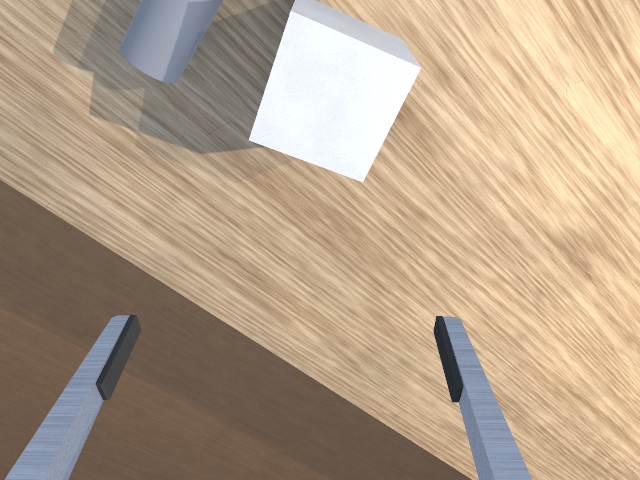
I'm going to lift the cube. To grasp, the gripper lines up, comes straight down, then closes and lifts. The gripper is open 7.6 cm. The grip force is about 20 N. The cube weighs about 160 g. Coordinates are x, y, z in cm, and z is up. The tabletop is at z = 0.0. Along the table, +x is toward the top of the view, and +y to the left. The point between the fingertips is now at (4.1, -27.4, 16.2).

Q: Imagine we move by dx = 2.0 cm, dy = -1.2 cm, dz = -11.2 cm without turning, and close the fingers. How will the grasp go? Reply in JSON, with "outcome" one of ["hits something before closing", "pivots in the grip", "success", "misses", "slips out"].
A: {"outcome": "success"}

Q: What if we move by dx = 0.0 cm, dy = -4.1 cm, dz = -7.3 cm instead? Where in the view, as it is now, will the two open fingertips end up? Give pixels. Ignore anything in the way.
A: (306, 187) and (502, 188)

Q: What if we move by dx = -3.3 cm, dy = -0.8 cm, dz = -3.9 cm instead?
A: (216, 308) and (422, 309)

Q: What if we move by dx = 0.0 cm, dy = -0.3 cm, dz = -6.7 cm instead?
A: (205, 195) and (406, 195)
